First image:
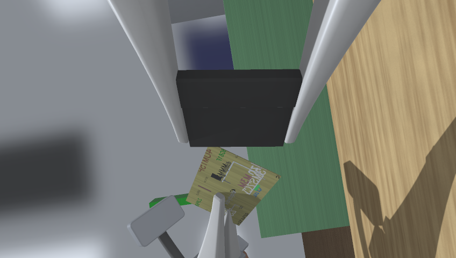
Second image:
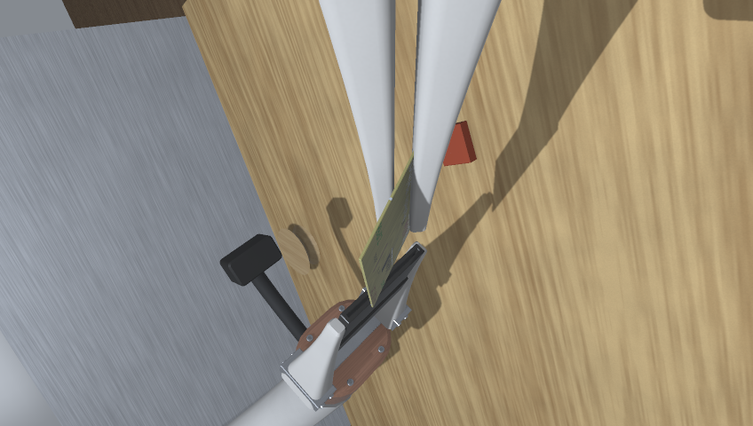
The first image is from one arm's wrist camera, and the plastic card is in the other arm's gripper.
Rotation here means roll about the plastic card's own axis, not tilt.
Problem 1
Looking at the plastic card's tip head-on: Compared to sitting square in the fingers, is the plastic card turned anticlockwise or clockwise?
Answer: Anticlockwise
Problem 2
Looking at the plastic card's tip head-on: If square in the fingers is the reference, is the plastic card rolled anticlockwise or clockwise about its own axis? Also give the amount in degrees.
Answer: 26° anticlockwise
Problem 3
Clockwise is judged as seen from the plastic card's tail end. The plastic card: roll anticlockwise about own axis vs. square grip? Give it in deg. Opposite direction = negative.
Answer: -26
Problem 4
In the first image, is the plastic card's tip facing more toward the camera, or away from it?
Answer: Toward
